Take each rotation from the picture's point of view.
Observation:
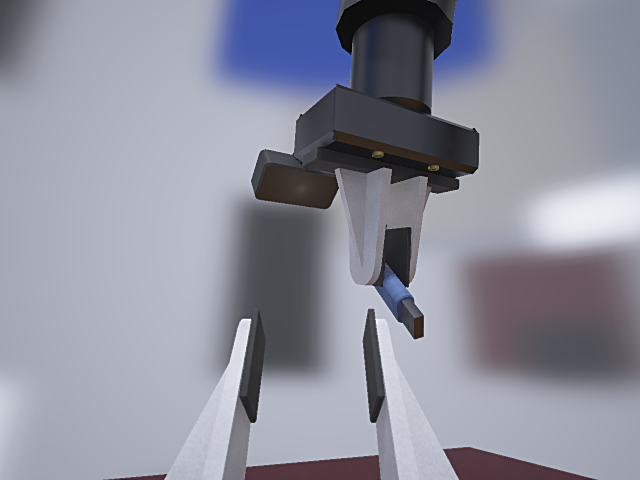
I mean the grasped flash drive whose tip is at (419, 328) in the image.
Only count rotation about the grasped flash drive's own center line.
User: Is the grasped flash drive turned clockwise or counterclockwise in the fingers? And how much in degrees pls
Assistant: counterclockwise, 24.9 deg
